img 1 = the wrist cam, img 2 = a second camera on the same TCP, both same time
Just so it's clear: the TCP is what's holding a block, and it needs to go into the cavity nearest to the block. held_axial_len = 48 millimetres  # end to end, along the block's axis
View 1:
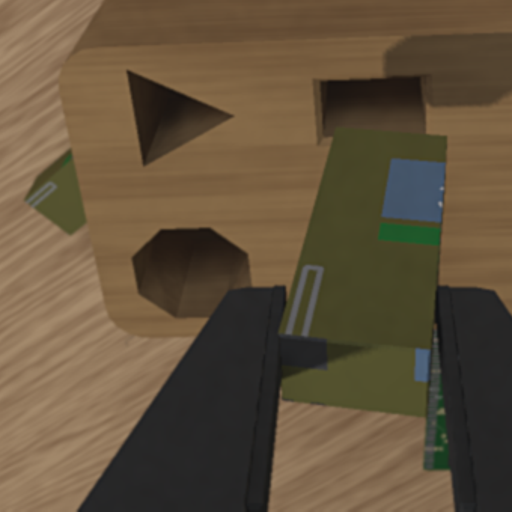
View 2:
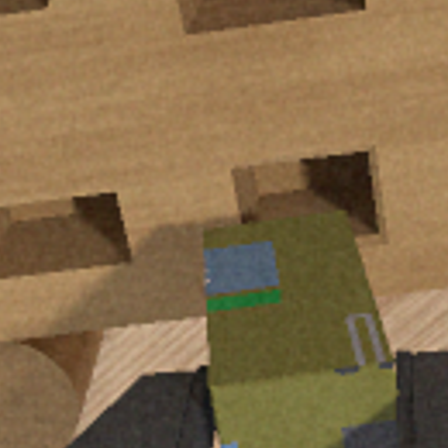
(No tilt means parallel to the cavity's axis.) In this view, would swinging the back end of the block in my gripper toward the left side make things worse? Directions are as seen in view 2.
No
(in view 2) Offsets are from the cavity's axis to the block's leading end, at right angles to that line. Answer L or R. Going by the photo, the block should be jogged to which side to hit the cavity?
R
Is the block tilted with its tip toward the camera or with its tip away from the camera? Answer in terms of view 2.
It's tilted 2.9° with its tip away from the camera.
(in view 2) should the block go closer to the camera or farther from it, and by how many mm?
closer to the camera, 1.9 mm
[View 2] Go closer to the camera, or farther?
Closer.
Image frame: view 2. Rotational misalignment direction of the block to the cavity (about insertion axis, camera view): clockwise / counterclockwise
clockwise
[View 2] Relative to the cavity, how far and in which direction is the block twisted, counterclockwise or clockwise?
It's twisted 2.3° clockwise.
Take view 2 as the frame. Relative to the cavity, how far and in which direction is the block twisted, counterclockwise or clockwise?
It's twisted 2.3° clockwise.
